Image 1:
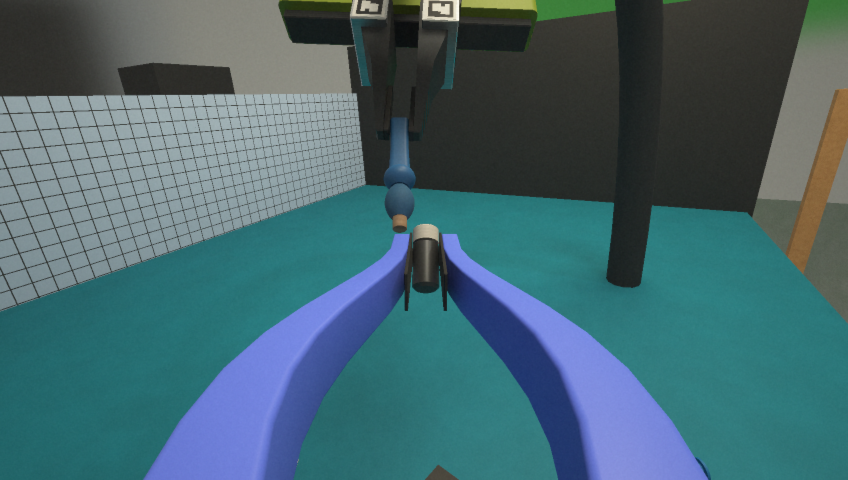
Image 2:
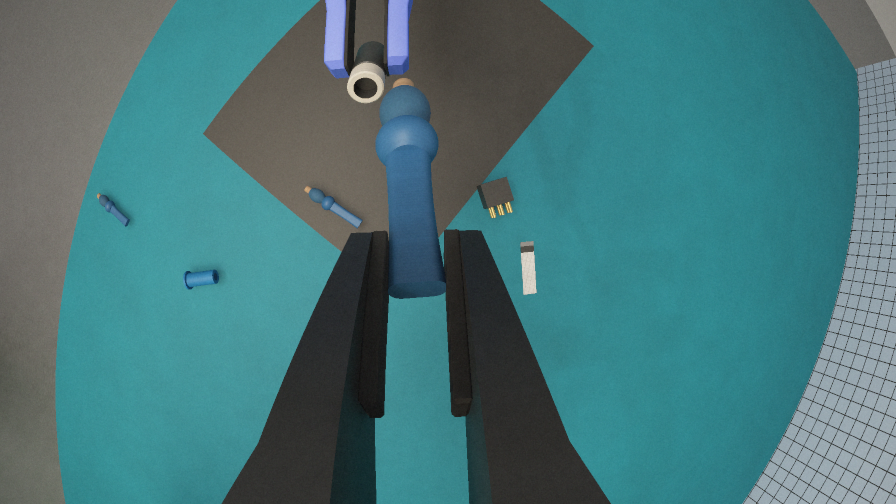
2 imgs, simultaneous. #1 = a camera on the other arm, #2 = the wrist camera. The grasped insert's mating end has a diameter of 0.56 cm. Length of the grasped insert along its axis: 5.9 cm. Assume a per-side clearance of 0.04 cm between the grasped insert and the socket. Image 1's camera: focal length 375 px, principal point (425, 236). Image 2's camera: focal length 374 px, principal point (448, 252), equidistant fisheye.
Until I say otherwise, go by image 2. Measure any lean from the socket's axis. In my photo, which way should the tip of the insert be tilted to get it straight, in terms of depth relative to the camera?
Away from the camera
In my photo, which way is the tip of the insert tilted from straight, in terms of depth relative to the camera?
Toward the camera
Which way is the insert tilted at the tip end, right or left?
Left
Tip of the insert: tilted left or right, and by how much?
Left by 3°
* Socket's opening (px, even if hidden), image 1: (425, 229)
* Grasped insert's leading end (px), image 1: (399, 229)
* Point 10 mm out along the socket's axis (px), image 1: (425, 207)
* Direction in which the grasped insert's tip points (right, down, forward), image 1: [0.04, 0.86, -0.52]
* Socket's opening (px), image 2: (365, 88)
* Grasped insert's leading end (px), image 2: (403, 86)
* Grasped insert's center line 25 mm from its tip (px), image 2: (407, 146)
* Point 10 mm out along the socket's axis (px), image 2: (361, 107)
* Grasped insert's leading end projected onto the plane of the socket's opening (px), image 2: (403, 86)
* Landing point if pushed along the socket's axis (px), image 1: (399, 229)
